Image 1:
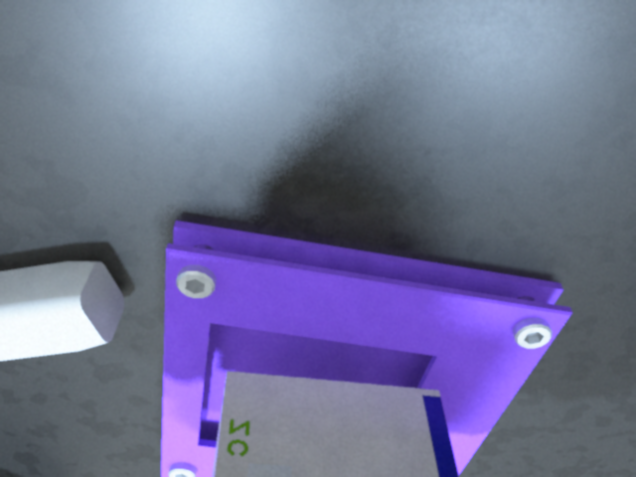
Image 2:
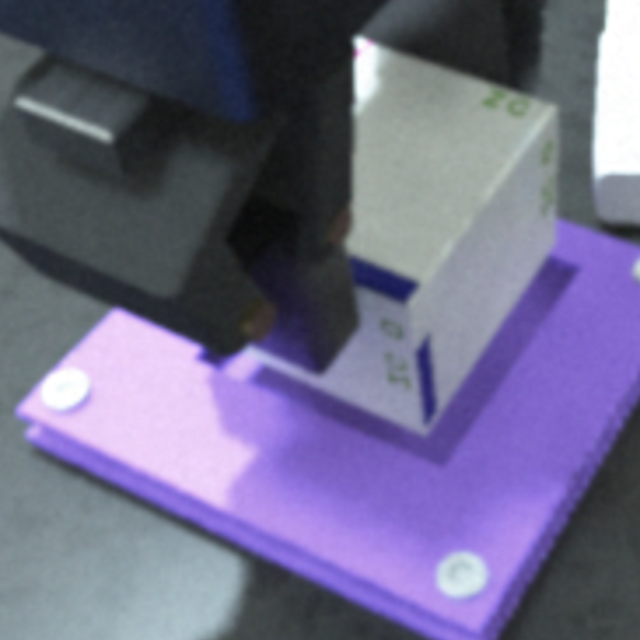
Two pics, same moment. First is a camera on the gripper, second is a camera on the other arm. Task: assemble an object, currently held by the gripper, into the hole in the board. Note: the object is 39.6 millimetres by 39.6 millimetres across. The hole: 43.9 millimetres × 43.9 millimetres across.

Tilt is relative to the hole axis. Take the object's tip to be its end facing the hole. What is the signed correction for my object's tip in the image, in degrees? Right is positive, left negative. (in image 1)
4°
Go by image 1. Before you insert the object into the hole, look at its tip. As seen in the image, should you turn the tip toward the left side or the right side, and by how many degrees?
The right side, 4 degrees
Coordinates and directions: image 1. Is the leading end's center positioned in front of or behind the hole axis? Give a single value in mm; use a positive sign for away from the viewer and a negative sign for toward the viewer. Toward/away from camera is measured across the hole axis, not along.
0.5
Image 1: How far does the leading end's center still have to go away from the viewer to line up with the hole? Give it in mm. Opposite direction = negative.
-0.5
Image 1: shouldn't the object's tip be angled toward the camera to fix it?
yes
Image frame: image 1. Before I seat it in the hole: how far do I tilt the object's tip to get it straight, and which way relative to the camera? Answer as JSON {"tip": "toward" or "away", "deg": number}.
{"tip": "toward", "deg": 2}
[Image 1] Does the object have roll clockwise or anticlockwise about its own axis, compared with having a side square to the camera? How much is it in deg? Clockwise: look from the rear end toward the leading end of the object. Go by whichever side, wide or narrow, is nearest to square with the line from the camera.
clockwise, 11°
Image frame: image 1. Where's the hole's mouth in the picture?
(306, 405)
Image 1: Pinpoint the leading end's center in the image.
(315, 438)
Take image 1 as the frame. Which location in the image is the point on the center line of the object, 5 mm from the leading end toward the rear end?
(316, 461)
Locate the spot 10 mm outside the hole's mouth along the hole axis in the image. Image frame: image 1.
(303, 448)
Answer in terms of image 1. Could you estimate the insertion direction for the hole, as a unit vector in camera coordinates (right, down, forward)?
[0.03, -0.65, 0.76]
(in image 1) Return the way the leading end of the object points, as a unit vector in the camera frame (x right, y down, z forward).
[-0.04, -0.63, 0.78]
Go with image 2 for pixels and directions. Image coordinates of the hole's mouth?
(392, 311)
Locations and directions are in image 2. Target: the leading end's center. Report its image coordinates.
(378, 288)
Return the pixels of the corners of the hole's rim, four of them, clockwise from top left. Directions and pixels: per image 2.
(350, 184), (582, 266), (443, 468), (192, 359)
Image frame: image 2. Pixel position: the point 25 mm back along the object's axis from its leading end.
(361, 170)
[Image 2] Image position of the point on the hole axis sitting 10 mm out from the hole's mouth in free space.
(386, 266)
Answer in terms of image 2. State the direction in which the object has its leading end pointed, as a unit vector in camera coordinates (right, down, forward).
[0.04, 0.66, 0.75]
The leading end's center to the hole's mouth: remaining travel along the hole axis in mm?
7.5 mm
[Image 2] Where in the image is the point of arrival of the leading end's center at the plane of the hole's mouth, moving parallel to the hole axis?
(383, 321)
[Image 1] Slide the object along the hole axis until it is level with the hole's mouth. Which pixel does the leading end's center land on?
(317, 406)
